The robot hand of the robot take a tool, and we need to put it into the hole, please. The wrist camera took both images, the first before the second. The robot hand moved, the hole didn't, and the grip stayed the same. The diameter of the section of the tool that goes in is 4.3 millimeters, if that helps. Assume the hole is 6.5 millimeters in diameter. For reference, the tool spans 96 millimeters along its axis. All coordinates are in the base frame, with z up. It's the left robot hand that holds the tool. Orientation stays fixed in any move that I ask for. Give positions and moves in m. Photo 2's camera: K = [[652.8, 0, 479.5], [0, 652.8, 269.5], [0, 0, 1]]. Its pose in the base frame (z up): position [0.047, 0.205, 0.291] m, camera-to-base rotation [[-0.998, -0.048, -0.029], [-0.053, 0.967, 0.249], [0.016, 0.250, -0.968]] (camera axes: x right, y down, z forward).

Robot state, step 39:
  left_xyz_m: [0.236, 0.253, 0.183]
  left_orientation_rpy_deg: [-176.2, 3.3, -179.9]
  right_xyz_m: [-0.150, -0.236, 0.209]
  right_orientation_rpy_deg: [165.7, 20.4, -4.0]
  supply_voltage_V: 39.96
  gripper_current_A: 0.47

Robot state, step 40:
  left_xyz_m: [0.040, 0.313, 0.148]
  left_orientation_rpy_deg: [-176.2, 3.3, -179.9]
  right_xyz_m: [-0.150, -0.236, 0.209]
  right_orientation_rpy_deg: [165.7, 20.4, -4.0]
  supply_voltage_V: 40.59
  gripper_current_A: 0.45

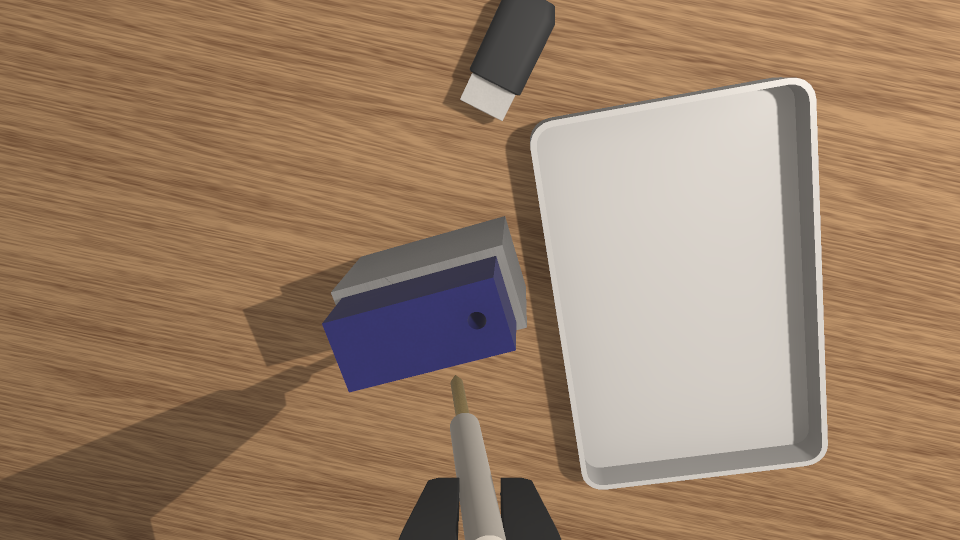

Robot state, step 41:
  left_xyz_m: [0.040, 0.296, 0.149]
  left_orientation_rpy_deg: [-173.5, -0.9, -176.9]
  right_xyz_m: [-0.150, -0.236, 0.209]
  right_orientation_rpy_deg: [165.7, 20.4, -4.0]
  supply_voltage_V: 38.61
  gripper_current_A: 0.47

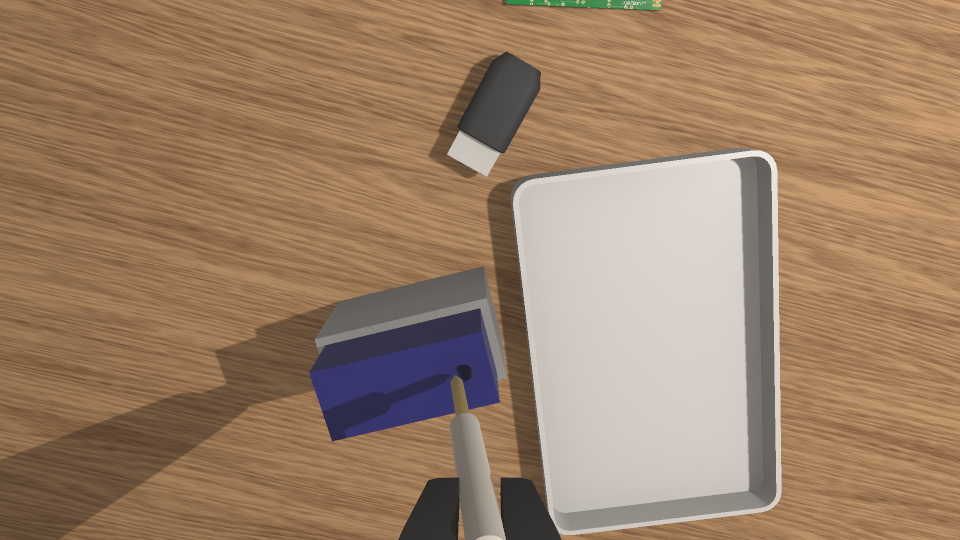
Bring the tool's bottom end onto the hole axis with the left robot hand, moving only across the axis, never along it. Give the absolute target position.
[0.037, 0.296, 0.149]

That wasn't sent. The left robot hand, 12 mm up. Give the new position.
[0.040, 0.296, 0.161]
